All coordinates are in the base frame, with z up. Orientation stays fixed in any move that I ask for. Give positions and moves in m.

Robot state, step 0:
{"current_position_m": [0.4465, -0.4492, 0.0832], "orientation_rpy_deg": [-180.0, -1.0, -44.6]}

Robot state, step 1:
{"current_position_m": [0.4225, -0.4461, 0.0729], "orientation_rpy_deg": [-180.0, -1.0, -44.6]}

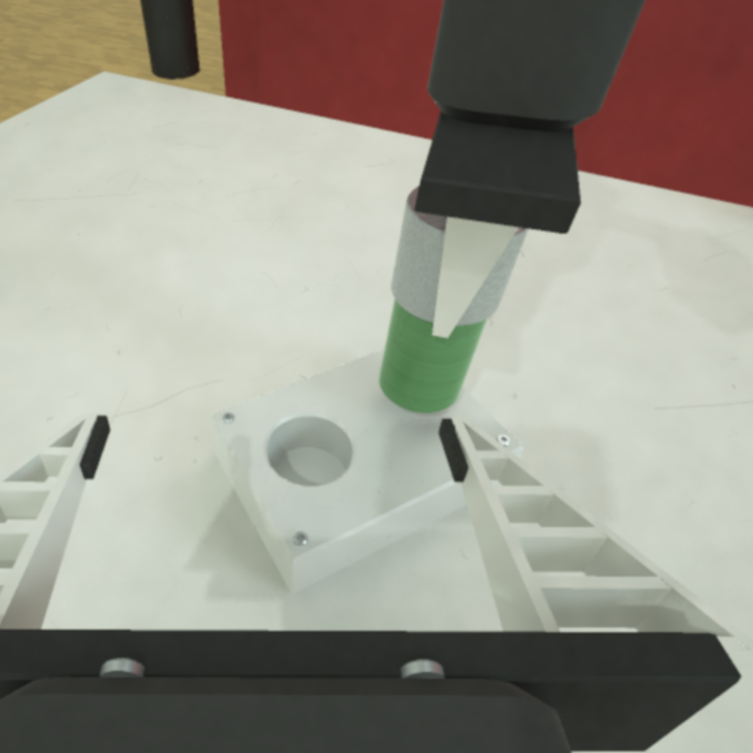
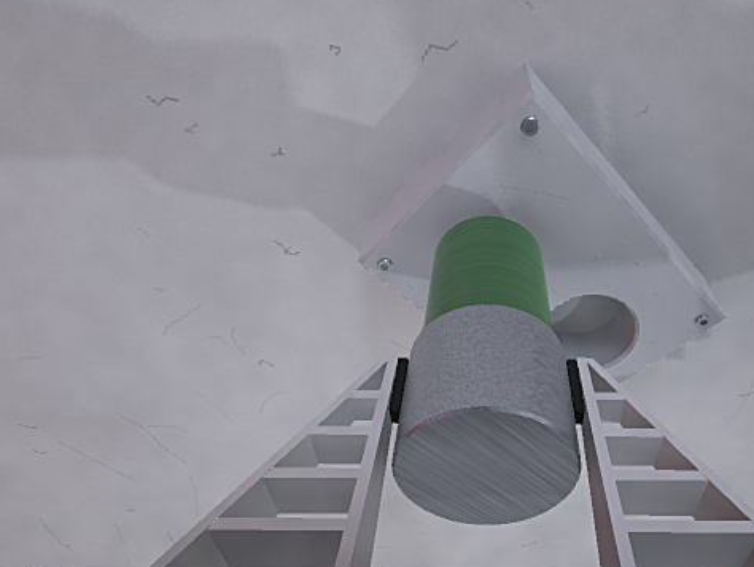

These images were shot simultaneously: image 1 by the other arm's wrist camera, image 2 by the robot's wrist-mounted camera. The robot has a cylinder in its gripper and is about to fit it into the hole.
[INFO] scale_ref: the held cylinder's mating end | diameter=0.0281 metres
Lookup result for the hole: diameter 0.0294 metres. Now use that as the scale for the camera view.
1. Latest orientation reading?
[-180.0, -1.0, -44.6]
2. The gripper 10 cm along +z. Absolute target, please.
[0.4225, -0.4461, 0.1729]
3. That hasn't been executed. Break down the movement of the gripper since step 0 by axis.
[-0.0240, 0.0031, -0.0103]
